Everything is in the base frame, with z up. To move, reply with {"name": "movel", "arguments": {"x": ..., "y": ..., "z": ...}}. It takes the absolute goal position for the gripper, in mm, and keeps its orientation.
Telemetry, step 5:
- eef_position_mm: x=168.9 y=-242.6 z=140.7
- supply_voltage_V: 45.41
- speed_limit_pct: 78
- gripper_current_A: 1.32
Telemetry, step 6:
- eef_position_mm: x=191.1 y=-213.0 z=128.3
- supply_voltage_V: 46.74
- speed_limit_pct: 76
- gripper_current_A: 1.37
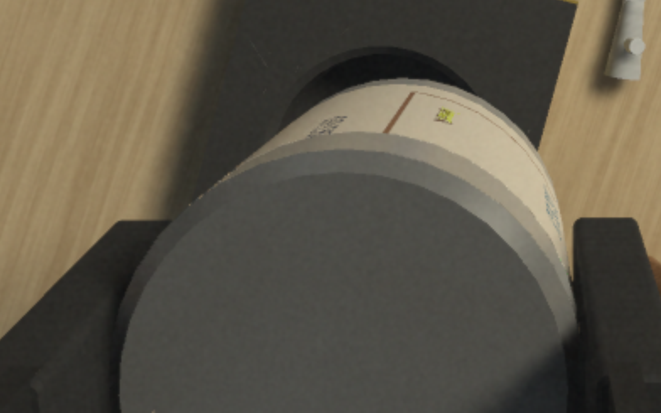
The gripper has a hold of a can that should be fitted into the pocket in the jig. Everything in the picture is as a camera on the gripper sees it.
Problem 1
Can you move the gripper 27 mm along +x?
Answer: {"name": "movel", "arguments": {"x": 218.1, "y": -213.0, "z": 128.3}}

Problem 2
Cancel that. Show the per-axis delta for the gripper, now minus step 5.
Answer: x=22.2 y=29.6 z=-12.4
